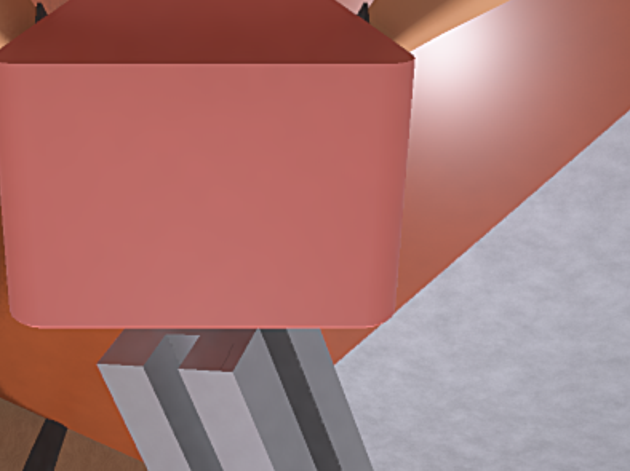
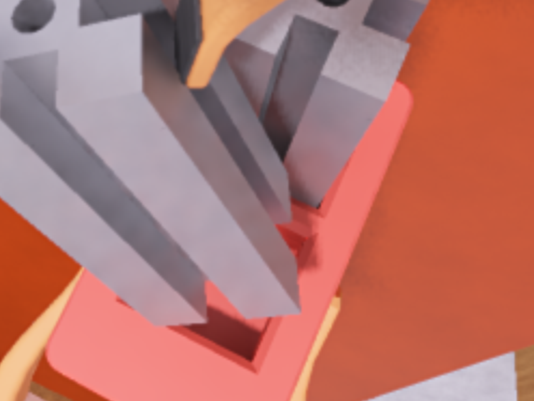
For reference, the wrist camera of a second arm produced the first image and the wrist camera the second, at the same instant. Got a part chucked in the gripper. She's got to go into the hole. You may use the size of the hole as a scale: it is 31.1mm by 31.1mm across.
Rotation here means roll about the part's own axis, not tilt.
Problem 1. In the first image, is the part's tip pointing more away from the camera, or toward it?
Toward

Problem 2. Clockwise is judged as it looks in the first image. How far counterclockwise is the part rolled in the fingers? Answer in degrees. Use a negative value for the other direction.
3

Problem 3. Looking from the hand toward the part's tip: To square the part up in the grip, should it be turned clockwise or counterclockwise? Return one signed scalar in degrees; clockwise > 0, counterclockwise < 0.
-3

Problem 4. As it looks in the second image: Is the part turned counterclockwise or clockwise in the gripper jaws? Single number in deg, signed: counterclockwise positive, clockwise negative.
-3
